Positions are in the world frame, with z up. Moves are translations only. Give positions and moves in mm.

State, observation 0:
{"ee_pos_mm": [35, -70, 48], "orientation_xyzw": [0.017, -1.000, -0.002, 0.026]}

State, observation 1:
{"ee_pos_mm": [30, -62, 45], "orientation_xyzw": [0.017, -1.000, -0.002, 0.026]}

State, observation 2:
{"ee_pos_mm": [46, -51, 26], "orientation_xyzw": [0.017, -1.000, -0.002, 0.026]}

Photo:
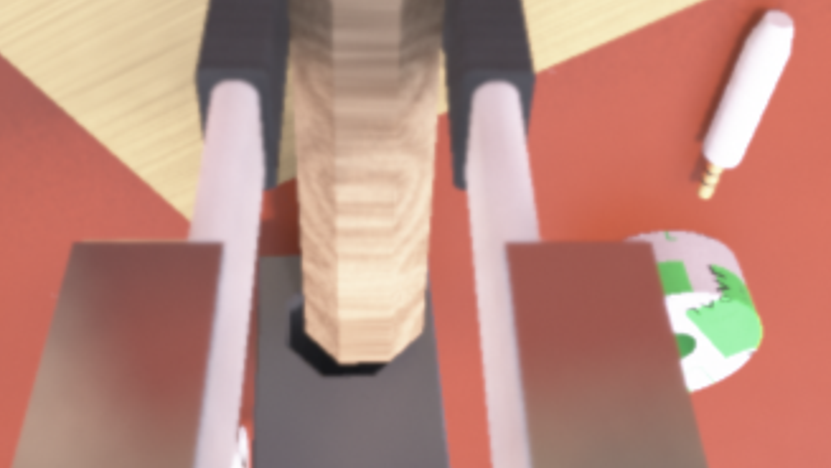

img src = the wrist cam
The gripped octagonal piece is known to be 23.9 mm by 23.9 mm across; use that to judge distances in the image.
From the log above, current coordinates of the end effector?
[46, -51, 26]
